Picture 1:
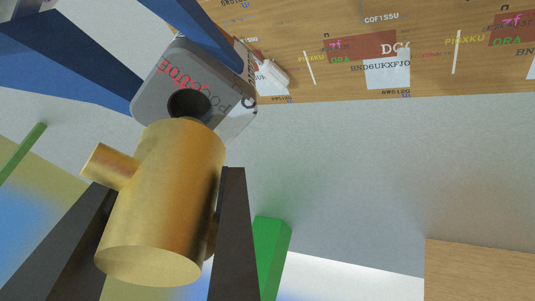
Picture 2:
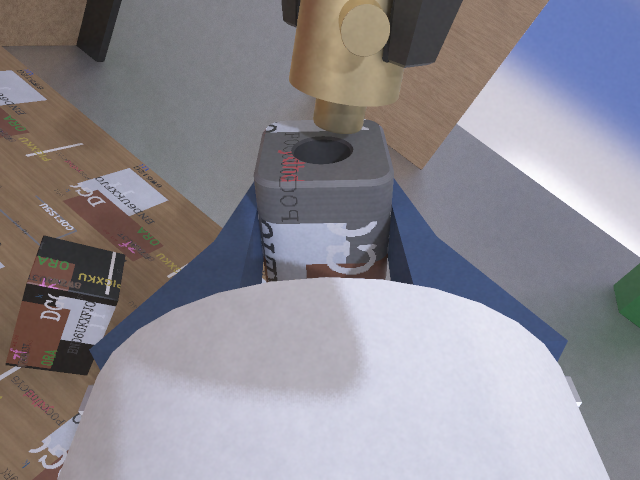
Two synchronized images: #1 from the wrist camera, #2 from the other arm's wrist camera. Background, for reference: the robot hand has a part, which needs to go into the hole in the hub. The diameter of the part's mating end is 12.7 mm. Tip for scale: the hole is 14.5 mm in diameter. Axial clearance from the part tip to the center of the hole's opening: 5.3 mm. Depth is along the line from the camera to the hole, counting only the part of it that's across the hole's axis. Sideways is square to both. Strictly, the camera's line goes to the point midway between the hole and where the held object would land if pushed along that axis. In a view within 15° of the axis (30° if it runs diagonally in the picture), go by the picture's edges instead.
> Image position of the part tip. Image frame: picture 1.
(189, 129)
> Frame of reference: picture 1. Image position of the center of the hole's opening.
(190, 109)
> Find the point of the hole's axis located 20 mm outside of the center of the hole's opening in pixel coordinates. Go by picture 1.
(180, 142)
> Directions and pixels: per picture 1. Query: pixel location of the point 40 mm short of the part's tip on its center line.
(158, 237)
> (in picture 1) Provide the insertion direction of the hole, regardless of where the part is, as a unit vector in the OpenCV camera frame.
[-0.06, -0.60, 0.79]
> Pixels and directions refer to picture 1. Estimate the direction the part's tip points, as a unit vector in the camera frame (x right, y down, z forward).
[0.01, -0.72, 0.69]
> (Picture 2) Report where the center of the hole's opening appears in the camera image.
(322, 149)
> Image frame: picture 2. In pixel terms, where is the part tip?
(337, 124)
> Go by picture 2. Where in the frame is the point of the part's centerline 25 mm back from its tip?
(355, 19)
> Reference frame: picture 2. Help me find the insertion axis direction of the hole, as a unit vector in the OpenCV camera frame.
[0.02, 0.80, 0.60]
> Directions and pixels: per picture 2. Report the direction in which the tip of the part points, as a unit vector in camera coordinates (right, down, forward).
[-0.14, 0.82, 0.55]
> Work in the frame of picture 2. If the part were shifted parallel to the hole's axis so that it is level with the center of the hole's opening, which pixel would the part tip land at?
(337, 143)
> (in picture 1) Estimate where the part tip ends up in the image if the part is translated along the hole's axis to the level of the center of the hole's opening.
(192, 121)
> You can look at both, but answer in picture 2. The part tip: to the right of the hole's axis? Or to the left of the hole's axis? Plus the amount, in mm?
Right, 4.0 mm
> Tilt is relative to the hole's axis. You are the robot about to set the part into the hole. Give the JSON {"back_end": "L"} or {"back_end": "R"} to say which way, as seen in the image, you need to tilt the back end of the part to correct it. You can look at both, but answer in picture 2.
{"back_end": "L"}
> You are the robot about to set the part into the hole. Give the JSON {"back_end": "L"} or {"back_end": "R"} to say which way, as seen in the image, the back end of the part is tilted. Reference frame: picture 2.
{"back_end": "R"}
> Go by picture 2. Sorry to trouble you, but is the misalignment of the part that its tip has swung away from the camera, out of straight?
No
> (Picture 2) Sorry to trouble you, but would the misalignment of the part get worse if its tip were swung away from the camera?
No
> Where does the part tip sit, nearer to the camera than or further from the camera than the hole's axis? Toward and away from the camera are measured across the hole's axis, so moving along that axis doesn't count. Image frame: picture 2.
Further
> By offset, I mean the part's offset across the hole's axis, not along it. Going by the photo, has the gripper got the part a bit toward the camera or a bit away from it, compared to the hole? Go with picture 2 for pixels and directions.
A bit away from the camera, 3.2 mm.
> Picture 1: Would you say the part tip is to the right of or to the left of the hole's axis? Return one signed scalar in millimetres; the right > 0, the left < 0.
1.6
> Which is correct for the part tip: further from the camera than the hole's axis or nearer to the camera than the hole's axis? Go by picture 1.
Further
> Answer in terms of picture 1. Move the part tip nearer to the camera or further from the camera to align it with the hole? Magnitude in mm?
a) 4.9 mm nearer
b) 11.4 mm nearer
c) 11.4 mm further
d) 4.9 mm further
a
